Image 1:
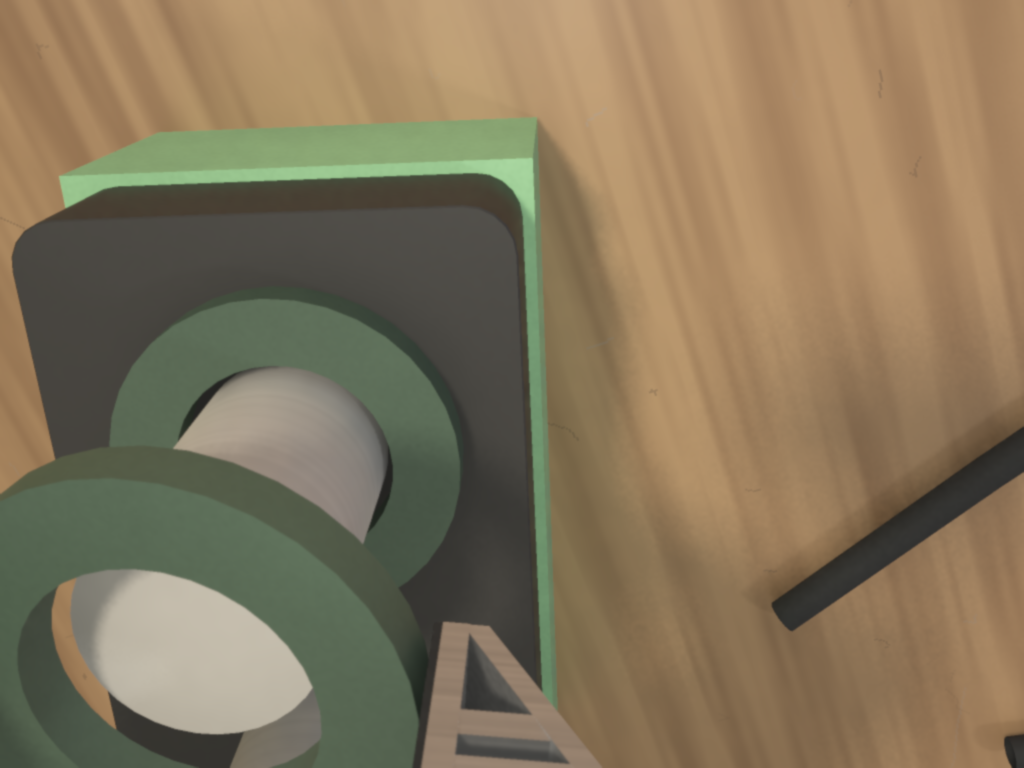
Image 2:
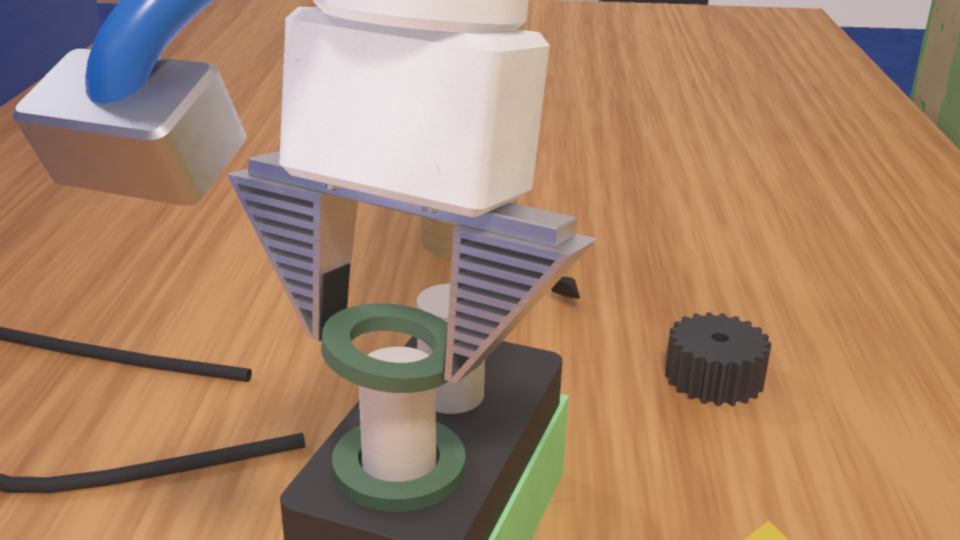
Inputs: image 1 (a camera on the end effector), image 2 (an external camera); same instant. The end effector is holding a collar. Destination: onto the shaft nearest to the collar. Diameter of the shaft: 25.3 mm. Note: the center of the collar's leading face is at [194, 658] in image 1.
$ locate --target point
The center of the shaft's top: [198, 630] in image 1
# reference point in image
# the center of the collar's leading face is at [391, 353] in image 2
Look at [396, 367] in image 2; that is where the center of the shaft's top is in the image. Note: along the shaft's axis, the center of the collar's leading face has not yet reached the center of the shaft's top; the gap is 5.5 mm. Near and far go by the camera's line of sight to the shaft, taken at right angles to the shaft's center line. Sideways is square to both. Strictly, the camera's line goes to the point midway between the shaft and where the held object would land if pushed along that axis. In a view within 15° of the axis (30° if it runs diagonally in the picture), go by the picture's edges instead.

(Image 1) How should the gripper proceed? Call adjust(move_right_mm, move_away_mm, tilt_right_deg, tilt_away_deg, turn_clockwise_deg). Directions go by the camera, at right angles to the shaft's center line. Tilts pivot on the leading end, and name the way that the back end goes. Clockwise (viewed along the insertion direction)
adjust(-0.9, 1.4, 4, -7, 0)
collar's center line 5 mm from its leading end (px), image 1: [170, 695]
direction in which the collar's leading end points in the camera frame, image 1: [0.16, -0.43, 0.89]
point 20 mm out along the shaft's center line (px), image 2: [395, 314]
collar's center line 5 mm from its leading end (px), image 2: [393, 340]
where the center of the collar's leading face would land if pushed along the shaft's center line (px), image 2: [391, 367]
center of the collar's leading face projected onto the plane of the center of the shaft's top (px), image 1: [212, 624]

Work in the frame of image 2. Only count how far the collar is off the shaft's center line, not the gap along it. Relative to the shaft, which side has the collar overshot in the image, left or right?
Left

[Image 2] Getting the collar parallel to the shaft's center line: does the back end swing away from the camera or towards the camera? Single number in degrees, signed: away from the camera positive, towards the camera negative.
0

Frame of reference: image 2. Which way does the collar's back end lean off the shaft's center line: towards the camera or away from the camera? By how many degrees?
0°
